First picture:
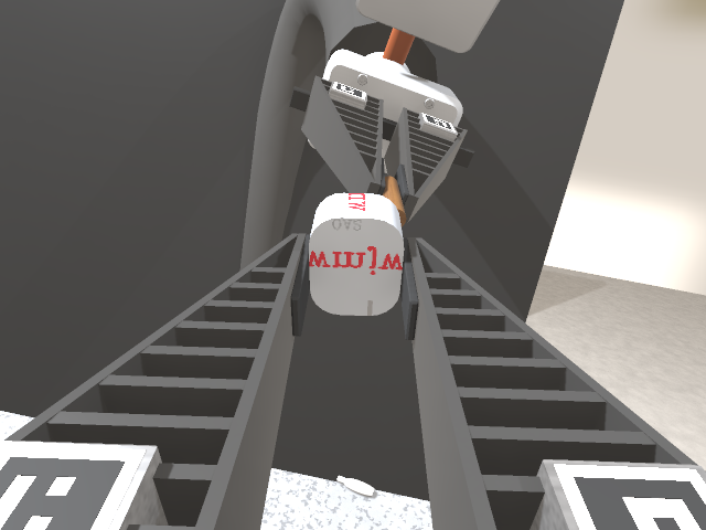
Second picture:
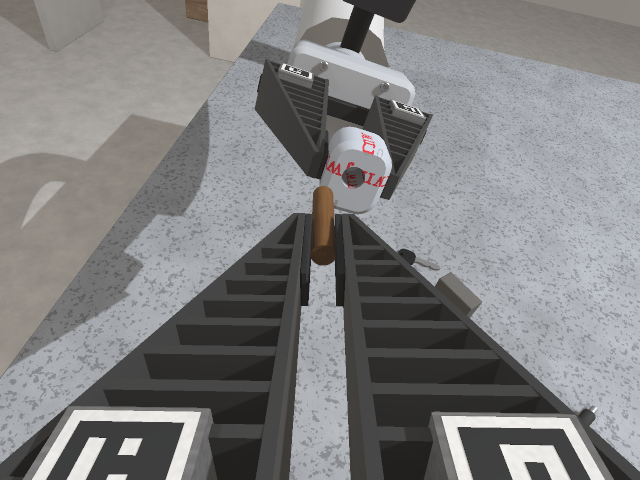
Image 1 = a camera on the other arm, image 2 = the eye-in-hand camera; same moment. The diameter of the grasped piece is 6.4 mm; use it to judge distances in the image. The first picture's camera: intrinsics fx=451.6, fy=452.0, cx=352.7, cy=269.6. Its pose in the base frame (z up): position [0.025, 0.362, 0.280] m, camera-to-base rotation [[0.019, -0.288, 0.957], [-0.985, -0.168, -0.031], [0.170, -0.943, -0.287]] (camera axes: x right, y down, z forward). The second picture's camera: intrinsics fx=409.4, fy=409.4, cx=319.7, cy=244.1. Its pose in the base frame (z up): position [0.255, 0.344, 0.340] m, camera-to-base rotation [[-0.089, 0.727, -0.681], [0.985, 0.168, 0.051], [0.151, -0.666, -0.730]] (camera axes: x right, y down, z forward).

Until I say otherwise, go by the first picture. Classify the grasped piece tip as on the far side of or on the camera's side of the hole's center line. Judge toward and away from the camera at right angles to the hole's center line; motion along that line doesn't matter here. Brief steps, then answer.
The first picture: tip at [395, 219], hole at [361, 233]
The second picture: tip at [323, 195], hole at [353, 177]
Let g be the gap along the axis, d the offset away from the first picture's camera, and s the offset to the right in the first picture
s ≈ 9.7 mm
In the first picture it looks 4.2 mm out along the axis: 0.45 g - 0.89 d + 0.08 s = 4.2
In the second picture it looks 3.8 mm out along the axis: 0.41 g + 0.76 d - 0.51 s = 3.8
Solving: g = 14.7 mm, d = 3.6 mm
Final answer: far side
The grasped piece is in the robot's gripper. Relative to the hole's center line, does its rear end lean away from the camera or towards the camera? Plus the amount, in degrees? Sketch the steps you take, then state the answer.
Tip at [395, 219]
30 mm back along its center line: [388, 186]
If it were straight, that would be at [390, 182]
The difference has a component of 2.9 px away from the camera
At about 2.71 px/mm, that's 2.9 / 2.71 = 1.1 mm
Its rear end leans asin(1.1 / 30) = 2° that way, so its tip points towards the camera
Final answer: 2° away
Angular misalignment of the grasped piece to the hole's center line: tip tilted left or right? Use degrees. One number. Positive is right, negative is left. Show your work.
Tip at [395, 219]
30 mm back along its center line: [388, 186]
If it were straight, that would be at [390, 182]
The difference has a component of 1.8 px left
At about 2.86 px/mm, that's 1.8 / 2.86 = 0.6 mm
Its rear end leans asin(0.6 / 30) = 1° that way, so its tip points right
Final answer: 1
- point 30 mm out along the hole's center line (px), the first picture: [361, 191]
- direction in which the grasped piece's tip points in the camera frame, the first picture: [0.00, 0.49, -0.87]
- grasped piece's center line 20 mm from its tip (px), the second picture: [323, 230]
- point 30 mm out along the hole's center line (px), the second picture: [359, 221]
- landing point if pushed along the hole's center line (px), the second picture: [323, 175]
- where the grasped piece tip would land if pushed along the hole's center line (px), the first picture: [398, 242]
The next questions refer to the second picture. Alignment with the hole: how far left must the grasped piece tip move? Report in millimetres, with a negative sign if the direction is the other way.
-10.2
